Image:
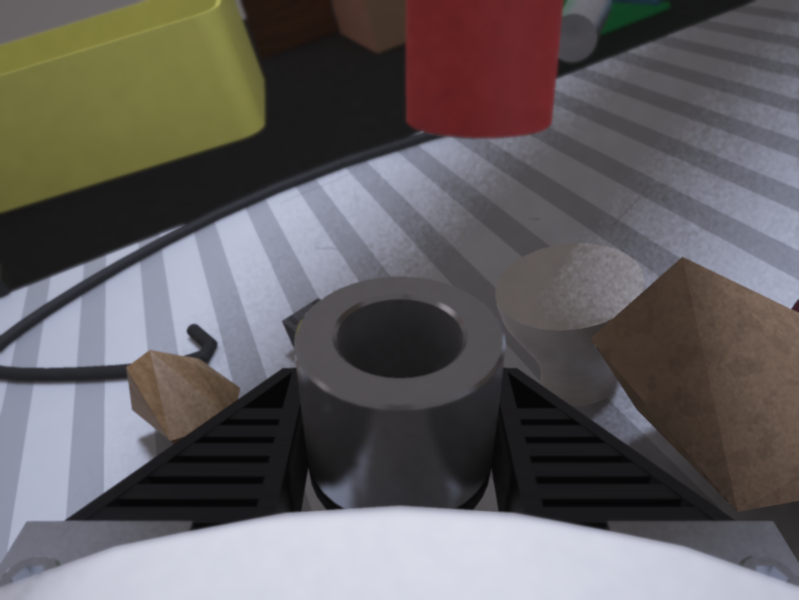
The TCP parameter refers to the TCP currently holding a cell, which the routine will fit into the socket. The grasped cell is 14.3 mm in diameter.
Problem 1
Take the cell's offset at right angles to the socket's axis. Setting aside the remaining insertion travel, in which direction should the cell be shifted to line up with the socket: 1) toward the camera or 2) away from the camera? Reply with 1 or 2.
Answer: 1

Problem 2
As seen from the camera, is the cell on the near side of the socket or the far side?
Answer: far

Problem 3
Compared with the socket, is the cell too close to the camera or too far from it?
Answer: Too far

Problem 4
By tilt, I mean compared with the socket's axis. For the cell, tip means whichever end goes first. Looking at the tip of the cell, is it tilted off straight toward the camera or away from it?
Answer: Toward

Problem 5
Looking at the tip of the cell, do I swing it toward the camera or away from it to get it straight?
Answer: Away

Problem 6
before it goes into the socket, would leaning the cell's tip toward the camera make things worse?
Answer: yes

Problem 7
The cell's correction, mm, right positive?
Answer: -7.7 mm
